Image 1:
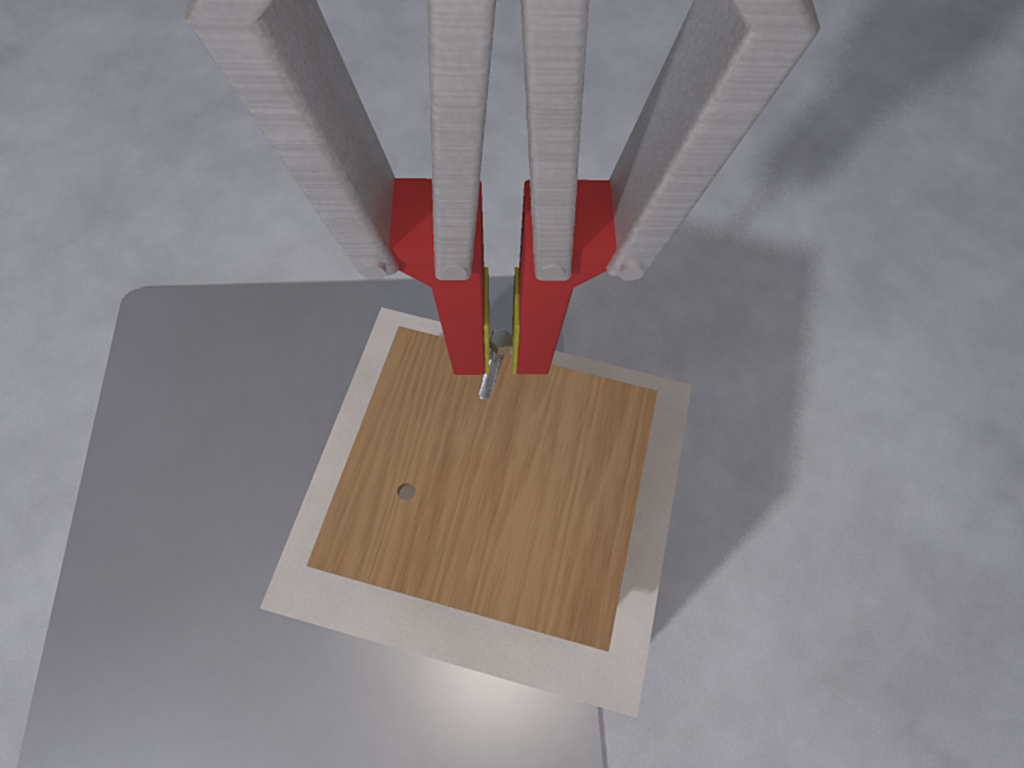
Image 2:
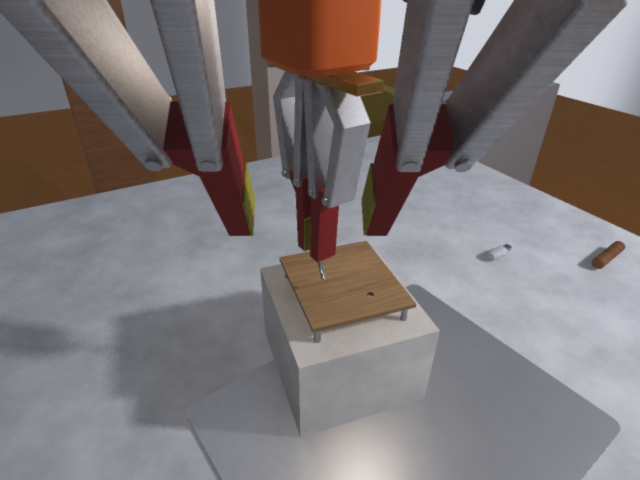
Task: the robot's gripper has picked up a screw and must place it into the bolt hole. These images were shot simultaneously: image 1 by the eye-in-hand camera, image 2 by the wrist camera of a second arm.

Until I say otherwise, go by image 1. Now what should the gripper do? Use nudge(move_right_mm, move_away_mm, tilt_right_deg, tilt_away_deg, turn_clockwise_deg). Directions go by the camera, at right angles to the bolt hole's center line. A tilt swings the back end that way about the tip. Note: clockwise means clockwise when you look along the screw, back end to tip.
nudge(-29.6, -20.3, -12, -6, 0)
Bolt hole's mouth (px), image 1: [406, 491]
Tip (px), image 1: [484, 394]
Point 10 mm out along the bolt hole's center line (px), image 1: [402, 482]
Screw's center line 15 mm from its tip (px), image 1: [492, 367]
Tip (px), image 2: [323, 278]
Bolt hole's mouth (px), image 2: [370, 294]
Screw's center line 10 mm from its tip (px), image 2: [321, 267]
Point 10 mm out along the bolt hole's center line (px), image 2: [371, 284]
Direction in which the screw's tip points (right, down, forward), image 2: [0.20, 0.85, 0.49]
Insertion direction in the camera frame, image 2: [-0.01, 0.83, 0.55]
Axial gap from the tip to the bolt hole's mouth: 0.0119 m
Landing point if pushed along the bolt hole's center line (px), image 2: [323, 290]
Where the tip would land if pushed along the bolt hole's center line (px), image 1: [485, 408]

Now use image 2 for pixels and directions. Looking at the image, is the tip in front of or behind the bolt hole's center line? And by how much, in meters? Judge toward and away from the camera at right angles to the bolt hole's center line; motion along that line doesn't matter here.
Behind, 0.0008 m

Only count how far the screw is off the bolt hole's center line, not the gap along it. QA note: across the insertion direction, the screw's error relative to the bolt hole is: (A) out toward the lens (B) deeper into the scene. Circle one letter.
B
